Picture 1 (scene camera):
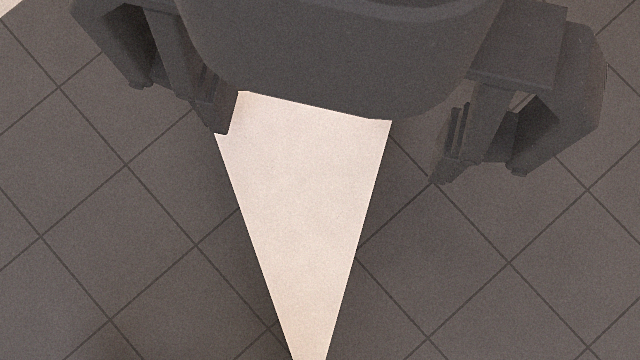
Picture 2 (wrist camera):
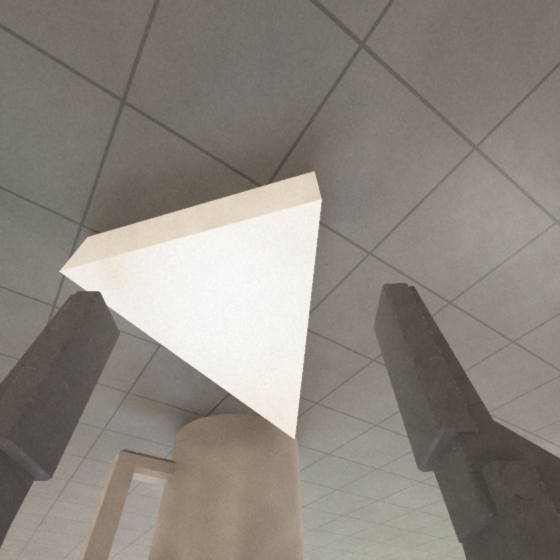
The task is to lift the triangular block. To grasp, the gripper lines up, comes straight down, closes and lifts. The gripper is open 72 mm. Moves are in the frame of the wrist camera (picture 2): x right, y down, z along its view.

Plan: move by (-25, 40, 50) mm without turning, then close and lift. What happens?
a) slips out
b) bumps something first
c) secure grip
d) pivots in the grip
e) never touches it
b
